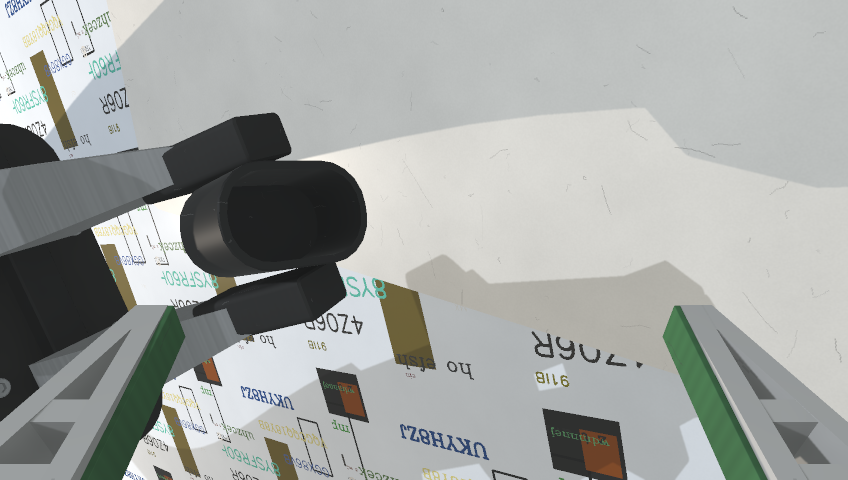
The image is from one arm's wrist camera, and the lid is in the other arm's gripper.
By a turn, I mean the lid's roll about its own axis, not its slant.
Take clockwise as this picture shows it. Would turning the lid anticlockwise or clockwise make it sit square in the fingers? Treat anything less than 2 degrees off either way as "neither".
Anticlockwise

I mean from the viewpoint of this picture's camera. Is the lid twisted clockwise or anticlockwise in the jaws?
Clockwise

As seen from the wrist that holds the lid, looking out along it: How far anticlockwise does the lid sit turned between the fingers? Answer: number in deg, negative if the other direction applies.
15.2
